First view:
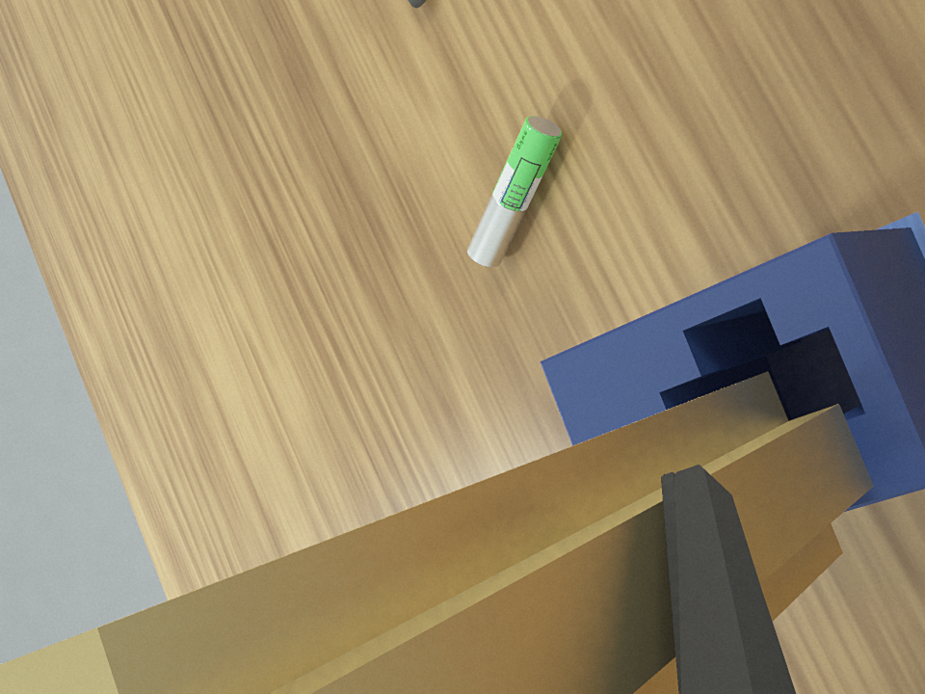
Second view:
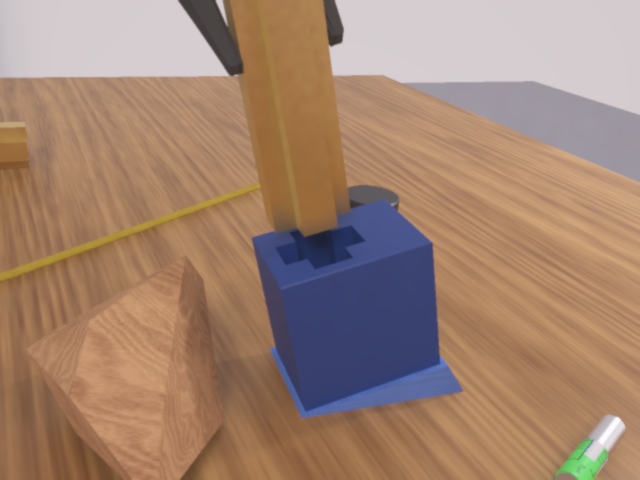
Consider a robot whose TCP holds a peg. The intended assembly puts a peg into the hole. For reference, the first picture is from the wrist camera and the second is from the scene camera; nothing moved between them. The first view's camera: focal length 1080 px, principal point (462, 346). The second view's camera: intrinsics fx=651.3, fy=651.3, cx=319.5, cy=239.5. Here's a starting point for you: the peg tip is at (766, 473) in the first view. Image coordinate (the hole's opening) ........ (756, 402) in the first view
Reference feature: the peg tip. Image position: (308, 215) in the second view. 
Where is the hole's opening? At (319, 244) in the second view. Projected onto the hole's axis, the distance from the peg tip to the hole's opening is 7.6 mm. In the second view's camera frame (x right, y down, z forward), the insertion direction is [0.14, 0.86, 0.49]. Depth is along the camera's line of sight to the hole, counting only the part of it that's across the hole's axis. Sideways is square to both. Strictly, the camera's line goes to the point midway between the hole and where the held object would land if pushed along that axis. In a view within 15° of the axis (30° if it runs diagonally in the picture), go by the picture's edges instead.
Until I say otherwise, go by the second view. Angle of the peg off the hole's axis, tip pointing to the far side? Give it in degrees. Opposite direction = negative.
0
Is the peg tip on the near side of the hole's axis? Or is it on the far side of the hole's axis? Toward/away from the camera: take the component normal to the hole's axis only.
far side
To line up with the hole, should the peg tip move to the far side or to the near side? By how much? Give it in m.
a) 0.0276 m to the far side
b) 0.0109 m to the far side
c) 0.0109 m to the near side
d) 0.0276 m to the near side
c
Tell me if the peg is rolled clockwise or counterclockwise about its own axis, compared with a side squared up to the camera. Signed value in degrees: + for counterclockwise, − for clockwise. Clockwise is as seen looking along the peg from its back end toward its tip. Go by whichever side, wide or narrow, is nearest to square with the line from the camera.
14
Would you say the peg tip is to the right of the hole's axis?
no
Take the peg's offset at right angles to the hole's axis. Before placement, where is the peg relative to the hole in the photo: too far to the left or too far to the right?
It's too far to the left.
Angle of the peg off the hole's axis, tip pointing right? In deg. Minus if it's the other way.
0
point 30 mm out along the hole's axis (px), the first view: (688, 432)
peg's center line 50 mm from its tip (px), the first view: (635, 554)
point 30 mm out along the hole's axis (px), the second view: (308, 173)
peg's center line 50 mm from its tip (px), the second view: (287, 93)
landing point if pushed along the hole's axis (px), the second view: (311, 232)
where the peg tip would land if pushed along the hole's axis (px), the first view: (781, 464)
